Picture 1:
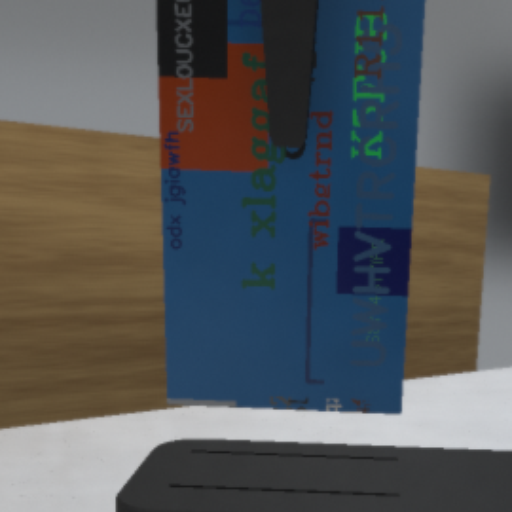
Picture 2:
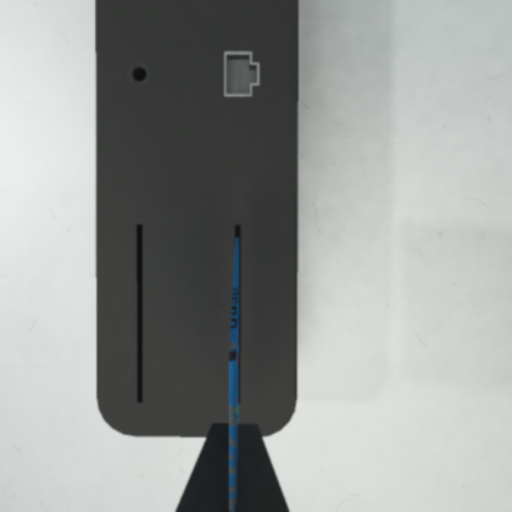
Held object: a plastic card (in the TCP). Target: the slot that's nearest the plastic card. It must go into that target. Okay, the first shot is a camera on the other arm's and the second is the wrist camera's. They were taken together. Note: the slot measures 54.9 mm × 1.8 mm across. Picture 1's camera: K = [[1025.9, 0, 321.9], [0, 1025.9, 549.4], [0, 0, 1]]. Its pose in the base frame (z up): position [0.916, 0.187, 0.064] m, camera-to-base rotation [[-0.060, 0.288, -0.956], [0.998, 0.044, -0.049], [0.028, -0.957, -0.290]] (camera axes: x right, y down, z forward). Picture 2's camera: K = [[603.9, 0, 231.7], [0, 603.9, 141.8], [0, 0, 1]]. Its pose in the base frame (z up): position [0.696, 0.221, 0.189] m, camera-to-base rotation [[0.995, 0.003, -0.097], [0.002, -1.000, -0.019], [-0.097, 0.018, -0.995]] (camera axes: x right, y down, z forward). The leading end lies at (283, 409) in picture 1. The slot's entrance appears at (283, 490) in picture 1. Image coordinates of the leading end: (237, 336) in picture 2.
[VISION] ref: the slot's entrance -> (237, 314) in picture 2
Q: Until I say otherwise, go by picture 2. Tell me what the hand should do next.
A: It's lined up and straight, so slide it straight in.
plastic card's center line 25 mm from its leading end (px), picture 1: (285, 298)
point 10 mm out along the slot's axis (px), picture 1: (283, 449)
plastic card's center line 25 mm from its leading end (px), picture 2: (236, 372)
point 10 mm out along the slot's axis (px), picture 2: (237, 324)
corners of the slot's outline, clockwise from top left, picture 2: (234, 226), (240, 226), (240, 401), (234, 401)
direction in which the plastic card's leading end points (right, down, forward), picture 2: [0.01, -0.01, 1.00]
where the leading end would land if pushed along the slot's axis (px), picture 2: (237, 314)
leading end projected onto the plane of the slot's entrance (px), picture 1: (283, 490)
